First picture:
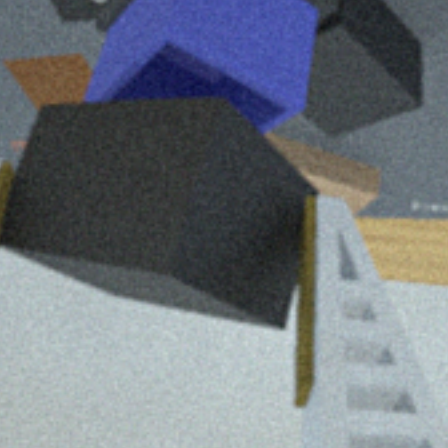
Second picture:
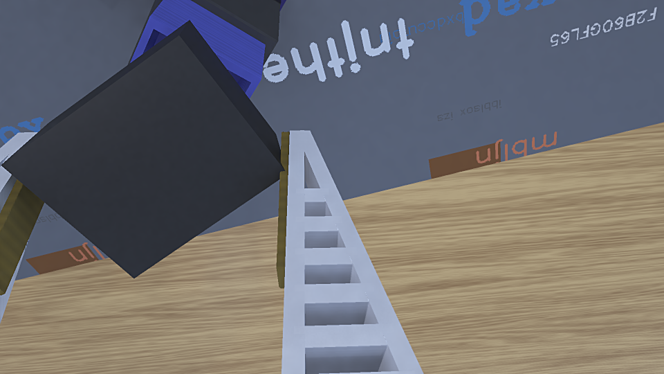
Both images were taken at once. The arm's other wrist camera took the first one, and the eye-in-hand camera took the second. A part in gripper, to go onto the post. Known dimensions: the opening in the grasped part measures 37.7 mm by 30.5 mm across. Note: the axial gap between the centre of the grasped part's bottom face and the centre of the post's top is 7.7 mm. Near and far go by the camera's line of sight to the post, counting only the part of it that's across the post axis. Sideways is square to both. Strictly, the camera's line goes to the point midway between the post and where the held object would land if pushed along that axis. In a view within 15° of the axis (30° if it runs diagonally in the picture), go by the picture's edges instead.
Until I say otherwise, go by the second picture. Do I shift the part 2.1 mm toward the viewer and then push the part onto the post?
Not yet. Swing the part's back end 13° away from the viewer, pivoting on its leading end. Twist it 25° anticlockwise, as seen from its back end. Then make that move, and guide it straight on.

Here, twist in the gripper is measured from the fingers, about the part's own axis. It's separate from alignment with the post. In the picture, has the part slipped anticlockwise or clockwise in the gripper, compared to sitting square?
anticlockwise

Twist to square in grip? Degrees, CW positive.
+33°

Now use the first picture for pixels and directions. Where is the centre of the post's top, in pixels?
[181, 114]

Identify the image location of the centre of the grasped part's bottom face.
[179, 145]

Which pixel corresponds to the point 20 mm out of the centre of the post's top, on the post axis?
[159, 212]

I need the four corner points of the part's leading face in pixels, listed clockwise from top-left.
[41, 103], [225, 95], [320, 190], [151, 179]

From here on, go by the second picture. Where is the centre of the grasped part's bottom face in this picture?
[168, 128]

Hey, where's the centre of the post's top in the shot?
[178, 107]

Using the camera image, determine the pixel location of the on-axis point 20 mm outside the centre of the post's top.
[161, 148]

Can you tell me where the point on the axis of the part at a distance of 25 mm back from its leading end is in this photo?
[154, 168]

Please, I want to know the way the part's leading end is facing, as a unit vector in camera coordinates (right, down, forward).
[-0.20, -0.43, 0.88]

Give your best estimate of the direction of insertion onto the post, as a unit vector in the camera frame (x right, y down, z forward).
[-0.08, -0.60, 0.80]

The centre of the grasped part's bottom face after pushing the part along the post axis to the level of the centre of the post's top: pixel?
[175, 113]

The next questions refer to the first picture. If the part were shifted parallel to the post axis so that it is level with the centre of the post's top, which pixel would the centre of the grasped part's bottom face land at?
[188, 110]

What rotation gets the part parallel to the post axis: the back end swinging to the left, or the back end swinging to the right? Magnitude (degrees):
right, 6°

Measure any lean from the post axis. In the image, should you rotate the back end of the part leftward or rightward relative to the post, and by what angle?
Rightward, 6°
